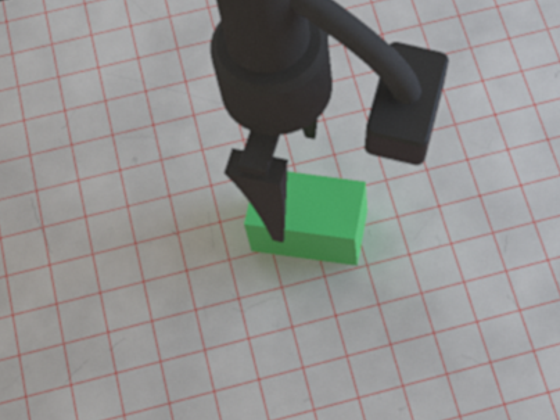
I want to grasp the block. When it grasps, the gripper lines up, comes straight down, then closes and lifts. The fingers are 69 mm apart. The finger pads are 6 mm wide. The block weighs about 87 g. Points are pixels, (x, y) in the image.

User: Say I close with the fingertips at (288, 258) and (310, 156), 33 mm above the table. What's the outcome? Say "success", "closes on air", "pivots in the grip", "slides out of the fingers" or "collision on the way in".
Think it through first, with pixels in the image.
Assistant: Way in: clear.
The fingers overlap it by 5 mm from their tips.
Width at the pads: 37 mm
Once gripped, the pads press on it head-on.
Weight: about 87 g
Center of mass: (307, 216), 3 mm horizontally from the middle of where it's gripped
The pads can hold that.
Answer: success
